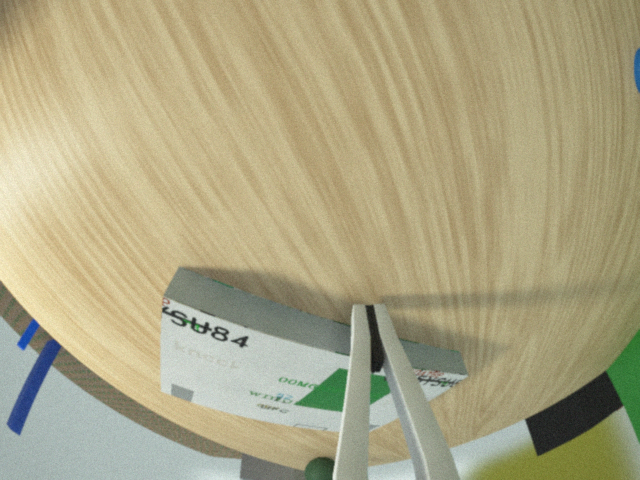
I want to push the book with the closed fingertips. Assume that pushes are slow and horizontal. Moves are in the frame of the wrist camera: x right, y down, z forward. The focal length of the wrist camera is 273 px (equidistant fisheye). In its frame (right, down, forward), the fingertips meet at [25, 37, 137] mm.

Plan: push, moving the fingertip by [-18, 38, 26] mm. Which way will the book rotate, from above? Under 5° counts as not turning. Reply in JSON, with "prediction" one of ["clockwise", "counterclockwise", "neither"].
{"prediction": "neither"}

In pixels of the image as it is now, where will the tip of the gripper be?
[330, 357]

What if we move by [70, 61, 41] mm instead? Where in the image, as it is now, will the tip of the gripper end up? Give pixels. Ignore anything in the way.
[444, 368]

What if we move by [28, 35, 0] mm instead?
[413, 366]
